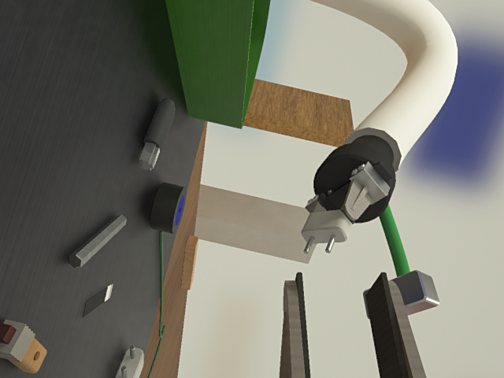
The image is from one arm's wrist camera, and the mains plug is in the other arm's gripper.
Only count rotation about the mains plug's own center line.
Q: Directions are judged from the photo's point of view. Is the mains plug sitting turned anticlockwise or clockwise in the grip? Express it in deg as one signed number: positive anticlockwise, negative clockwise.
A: -22

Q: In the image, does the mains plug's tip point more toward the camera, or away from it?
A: toward
